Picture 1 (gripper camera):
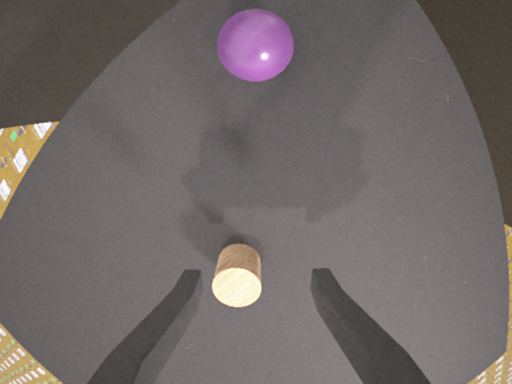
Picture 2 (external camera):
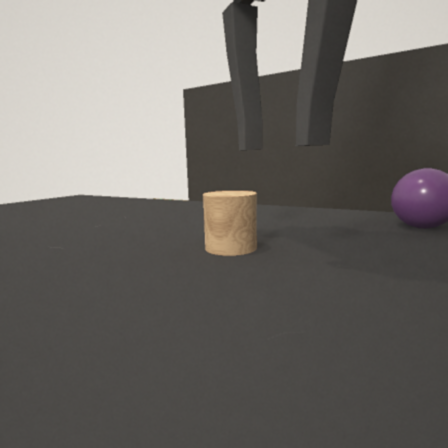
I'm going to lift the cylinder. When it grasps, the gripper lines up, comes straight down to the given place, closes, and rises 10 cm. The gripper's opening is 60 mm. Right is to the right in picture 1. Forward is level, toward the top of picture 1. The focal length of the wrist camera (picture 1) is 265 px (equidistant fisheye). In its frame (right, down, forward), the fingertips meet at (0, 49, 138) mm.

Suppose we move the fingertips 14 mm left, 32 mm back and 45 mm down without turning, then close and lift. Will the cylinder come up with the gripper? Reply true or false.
true

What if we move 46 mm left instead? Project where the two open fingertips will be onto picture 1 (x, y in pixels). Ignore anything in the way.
(127, 274) and (227, 280)

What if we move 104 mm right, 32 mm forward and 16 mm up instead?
(406, 238) and (483, 229)
